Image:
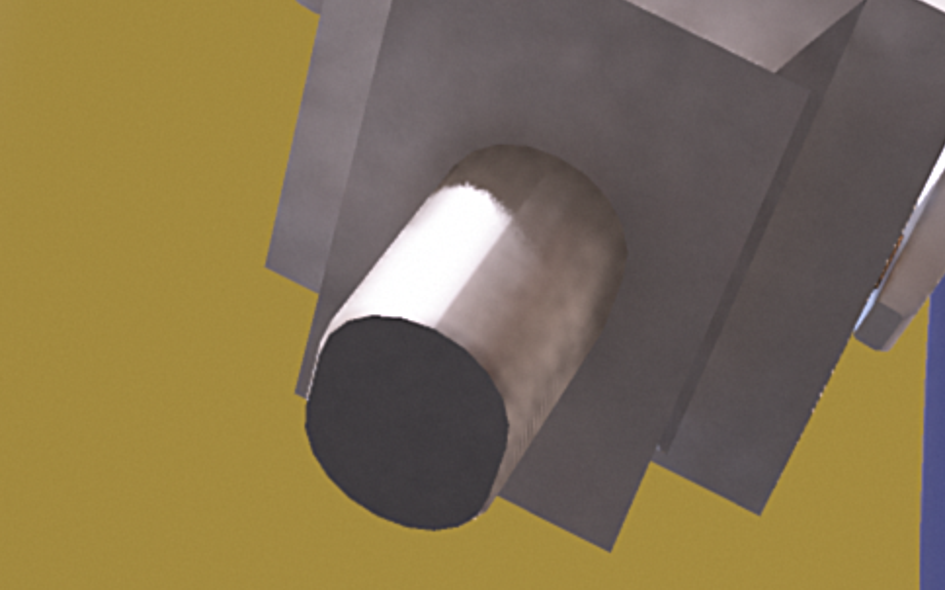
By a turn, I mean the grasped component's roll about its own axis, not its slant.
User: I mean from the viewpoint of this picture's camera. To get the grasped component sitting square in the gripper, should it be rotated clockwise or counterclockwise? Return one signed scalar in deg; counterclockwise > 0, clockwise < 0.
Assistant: -6.9
